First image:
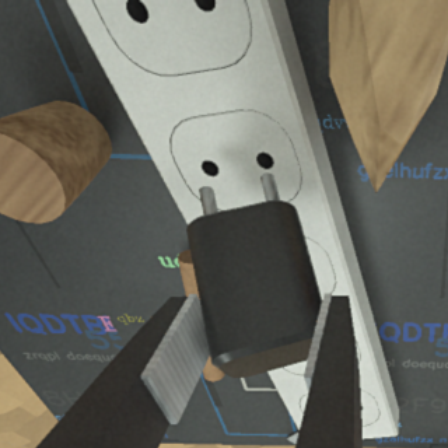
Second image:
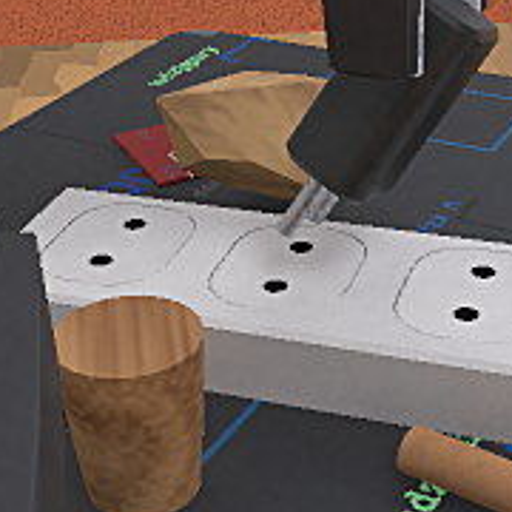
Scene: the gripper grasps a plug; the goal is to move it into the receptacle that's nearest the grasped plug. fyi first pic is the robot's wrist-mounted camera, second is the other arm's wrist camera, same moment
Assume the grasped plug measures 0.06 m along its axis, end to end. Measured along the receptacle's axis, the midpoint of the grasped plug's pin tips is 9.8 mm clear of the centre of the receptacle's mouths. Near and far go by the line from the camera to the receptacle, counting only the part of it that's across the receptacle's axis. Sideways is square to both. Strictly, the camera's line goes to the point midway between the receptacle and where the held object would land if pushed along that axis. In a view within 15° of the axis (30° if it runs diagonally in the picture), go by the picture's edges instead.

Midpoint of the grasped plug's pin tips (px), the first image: (236, 182)
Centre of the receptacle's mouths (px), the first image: (237, 164)
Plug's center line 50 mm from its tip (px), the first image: (270, 325)
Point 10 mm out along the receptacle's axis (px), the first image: (228, 177)
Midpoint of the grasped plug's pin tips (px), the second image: (298, 226)
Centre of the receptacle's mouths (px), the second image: (288, 266)
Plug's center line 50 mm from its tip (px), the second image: (425, 44)
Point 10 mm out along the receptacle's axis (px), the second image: (287, 227)
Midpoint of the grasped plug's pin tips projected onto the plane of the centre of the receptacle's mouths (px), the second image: (299, 263)
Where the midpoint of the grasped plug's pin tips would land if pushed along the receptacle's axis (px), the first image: (245, 169)

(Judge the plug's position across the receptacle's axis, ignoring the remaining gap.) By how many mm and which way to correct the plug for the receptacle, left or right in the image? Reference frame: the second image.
2.5 mm left

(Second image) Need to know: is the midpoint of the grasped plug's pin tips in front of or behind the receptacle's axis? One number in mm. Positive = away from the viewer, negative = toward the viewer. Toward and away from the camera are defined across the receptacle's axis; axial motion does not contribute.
1.2

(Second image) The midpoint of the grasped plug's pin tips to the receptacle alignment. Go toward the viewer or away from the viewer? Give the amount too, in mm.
Toward, 1.2 mm

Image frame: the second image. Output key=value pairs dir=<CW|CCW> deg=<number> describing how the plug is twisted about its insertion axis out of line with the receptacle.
dir=CW deg=7

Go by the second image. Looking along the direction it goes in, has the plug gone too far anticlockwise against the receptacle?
No

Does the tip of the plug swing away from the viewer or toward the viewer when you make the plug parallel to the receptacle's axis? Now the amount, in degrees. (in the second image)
Away, 4°

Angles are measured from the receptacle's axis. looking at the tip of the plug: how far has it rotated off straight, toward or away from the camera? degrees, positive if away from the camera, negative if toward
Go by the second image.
-4°

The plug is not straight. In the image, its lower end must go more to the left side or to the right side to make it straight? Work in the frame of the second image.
right

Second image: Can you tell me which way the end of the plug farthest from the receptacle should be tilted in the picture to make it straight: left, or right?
Left

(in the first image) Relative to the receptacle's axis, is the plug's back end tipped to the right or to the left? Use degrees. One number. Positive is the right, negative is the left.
33

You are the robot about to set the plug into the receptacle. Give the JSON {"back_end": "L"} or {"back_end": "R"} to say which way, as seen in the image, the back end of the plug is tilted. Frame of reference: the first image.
{"back_end": "R"}
